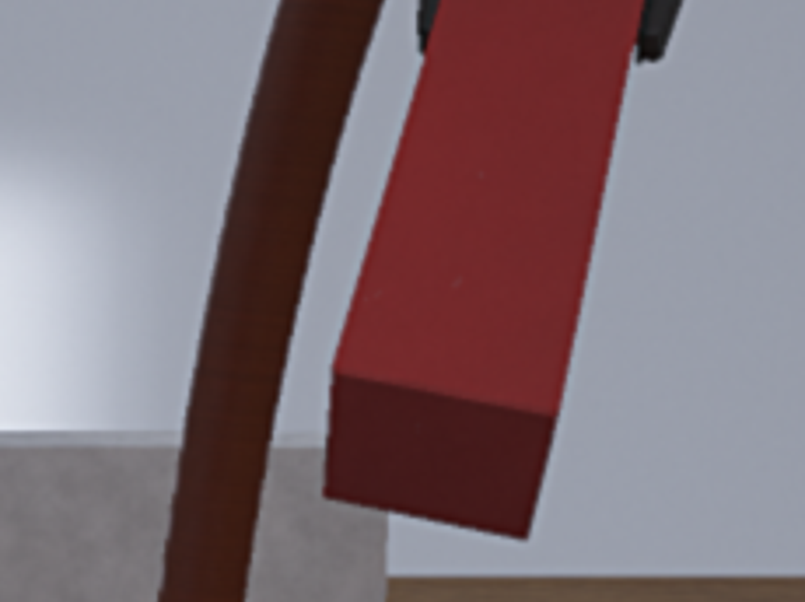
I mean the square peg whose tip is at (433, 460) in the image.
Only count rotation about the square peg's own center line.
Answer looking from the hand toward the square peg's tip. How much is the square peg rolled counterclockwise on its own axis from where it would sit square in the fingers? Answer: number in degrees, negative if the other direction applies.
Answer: 10

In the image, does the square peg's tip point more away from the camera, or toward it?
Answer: toward
